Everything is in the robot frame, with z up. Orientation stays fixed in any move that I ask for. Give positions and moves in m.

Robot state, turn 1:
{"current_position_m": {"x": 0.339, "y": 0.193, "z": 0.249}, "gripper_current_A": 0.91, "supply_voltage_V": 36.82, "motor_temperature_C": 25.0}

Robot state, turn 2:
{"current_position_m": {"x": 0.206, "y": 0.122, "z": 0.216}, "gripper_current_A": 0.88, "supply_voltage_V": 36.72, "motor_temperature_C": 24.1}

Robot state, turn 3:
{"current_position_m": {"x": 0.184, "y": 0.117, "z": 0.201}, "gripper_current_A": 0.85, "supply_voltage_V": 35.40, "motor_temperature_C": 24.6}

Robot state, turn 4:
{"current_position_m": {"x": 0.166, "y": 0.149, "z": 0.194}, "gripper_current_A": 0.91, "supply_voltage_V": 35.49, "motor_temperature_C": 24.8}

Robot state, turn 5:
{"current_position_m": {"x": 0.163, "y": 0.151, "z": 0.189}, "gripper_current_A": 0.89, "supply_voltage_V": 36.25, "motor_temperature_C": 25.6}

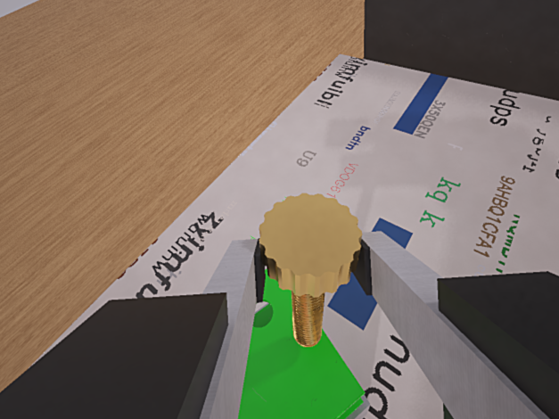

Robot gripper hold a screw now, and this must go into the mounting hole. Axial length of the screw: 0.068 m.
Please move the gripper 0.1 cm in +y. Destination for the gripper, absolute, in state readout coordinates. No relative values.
{"x": 0.163, "y": 0.152, "z": 0.189}
